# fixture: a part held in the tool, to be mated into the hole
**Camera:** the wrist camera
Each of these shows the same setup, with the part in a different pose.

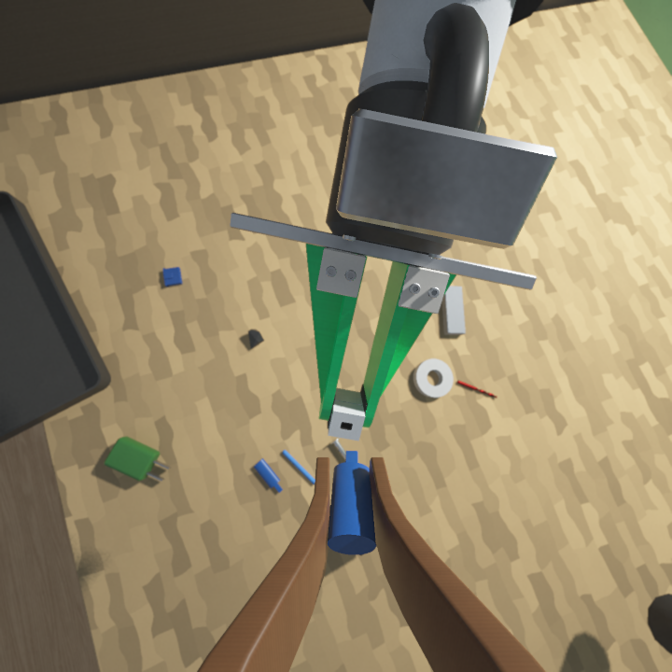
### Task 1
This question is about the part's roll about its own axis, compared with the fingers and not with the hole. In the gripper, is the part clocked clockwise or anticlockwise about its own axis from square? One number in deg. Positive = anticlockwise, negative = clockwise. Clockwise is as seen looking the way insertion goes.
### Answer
0
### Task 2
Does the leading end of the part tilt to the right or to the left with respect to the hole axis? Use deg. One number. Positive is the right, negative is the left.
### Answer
+4
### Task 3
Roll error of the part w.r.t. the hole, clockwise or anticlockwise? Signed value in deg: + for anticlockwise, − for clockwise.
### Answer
+11
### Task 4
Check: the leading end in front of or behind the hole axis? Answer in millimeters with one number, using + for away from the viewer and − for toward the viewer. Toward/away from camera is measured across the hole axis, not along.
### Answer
-3
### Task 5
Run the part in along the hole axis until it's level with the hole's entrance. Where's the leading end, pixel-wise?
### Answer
[348, 419]
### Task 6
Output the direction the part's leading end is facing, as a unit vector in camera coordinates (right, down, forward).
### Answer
[0.06, -0.27, 0.96]

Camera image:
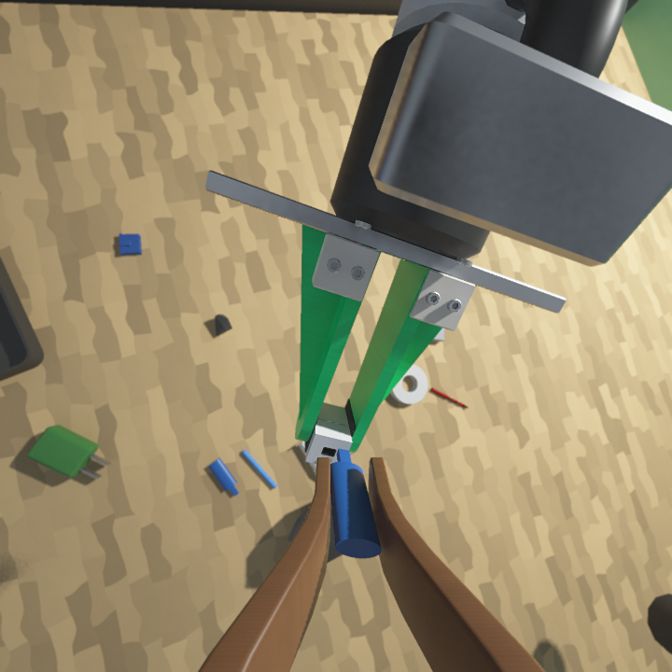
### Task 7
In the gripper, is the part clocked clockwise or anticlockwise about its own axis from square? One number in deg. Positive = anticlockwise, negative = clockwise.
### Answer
-16
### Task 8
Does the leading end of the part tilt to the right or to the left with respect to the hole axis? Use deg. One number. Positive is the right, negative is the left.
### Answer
0
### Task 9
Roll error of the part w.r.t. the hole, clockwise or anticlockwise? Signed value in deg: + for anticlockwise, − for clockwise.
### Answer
+2
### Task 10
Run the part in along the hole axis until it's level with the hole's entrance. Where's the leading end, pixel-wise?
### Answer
[342, 450]
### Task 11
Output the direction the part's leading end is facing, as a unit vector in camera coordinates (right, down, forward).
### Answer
[-0.07, -0.31, 0.95]

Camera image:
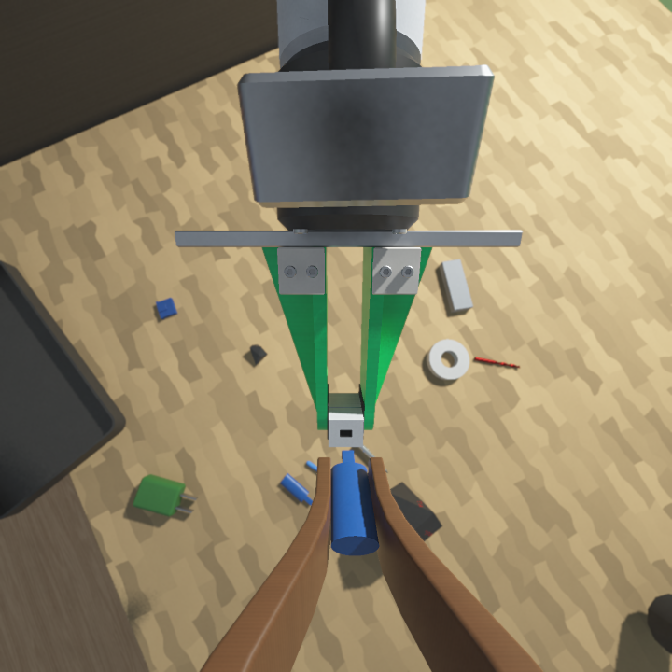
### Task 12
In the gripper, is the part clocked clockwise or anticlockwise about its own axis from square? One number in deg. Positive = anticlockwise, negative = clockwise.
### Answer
0
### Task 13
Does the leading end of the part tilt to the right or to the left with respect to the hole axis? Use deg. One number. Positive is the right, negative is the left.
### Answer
0
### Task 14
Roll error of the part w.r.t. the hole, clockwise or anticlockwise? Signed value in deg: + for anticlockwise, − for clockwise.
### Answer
0
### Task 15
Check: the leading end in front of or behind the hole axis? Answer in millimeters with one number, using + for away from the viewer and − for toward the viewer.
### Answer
0
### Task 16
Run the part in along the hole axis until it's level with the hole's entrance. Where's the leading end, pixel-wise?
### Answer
[346, 433]
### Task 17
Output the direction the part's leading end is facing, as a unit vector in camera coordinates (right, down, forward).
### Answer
[0.00, -0.28, 0.96]

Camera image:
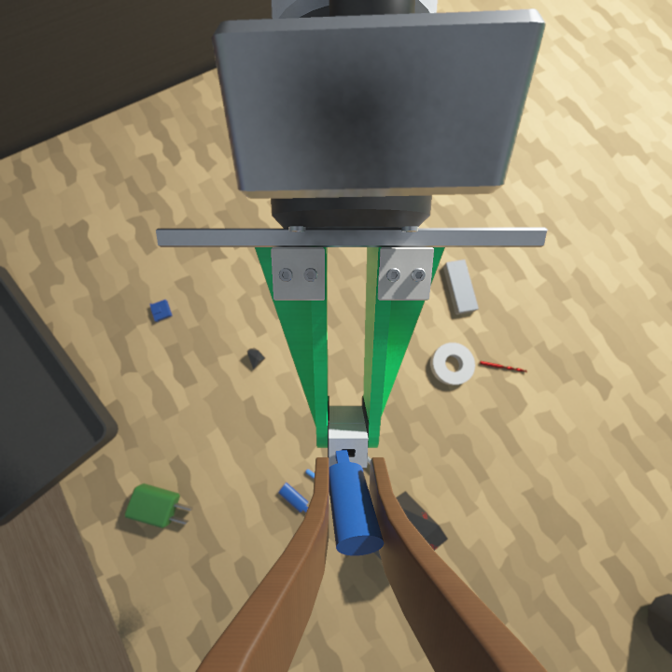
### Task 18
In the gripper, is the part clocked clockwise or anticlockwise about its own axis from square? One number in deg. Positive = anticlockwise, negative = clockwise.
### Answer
0
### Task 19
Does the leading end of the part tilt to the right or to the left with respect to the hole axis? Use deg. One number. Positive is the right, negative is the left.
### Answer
-6
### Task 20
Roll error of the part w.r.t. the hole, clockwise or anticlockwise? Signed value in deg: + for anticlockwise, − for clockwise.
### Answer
0
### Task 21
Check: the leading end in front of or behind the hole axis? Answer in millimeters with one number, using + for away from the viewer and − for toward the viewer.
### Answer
0
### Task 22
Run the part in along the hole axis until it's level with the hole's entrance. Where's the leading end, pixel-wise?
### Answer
[341, 452]
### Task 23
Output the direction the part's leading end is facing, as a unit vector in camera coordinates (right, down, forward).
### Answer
[-0.10, -0.28, 0.96]
